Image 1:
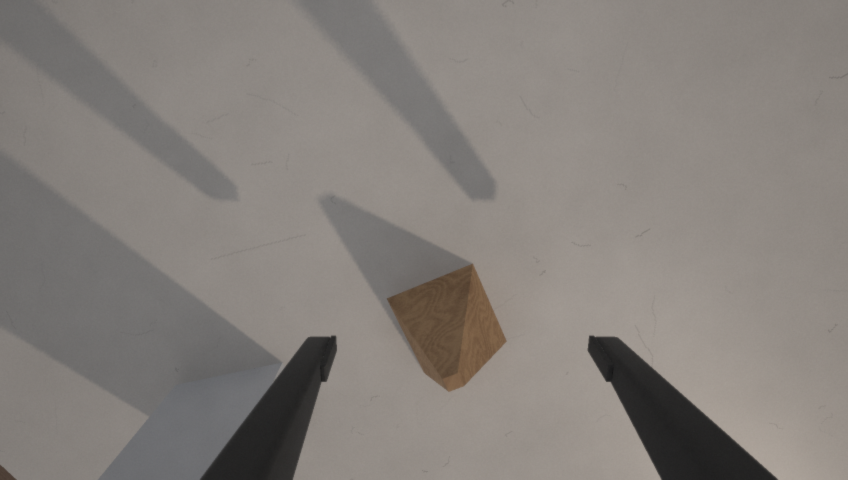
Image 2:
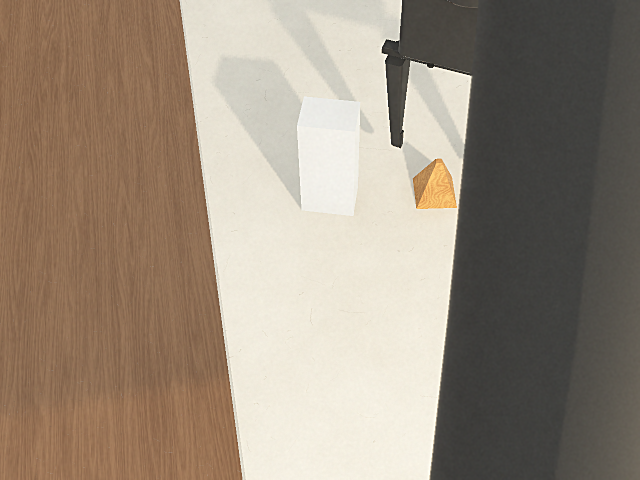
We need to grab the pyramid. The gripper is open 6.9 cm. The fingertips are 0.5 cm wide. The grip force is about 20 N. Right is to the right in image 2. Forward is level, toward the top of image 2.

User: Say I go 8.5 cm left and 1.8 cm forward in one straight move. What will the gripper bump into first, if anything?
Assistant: The pyramid
